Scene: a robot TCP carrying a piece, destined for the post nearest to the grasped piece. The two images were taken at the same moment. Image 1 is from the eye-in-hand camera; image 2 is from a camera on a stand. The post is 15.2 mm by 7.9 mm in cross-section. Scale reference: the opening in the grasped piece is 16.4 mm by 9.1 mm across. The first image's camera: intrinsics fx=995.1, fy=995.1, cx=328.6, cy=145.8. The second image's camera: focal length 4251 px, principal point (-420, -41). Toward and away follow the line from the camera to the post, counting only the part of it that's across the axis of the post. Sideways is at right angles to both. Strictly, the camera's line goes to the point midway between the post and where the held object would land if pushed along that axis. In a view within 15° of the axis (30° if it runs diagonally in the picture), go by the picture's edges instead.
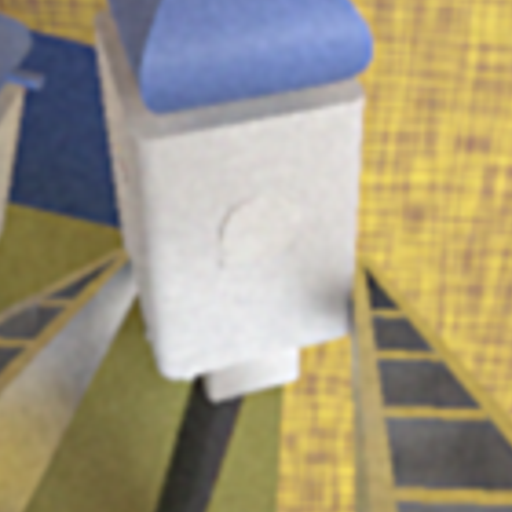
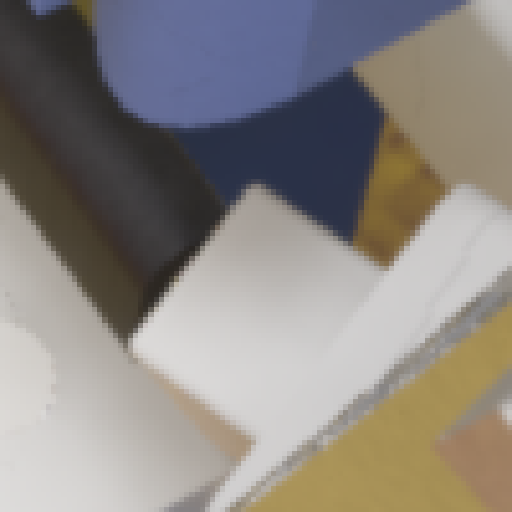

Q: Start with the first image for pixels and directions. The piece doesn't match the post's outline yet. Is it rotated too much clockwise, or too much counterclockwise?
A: It's rotated too much counterclockwise.

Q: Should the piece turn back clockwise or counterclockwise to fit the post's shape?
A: clockwise

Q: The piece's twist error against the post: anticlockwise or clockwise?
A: The twist error is anticlockwise.

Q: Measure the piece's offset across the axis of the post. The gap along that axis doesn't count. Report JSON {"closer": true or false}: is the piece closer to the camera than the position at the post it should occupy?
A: {"closer": true}

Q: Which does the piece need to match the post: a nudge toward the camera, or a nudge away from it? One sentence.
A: It needs a nudge away from the camera.

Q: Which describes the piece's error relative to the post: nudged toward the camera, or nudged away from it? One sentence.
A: It's nudged toward the camera.

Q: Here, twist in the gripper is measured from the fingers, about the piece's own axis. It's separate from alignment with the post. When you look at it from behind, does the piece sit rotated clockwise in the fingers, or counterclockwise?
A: counterclockwise

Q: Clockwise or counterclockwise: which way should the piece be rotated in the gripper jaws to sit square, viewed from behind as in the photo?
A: Clockwise

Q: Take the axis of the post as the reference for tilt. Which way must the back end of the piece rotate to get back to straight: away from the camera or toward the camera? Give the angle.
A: Away from the camera, 11°

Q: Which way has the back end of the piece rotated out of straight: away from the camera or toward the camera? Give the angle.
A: Toward the camera, 11°

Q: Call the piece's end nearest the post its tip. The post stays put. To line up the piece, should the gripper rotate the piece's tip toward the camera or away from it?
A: Rotate the tip 11° toward the camera.

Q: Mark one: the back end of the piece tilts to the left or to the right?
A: left
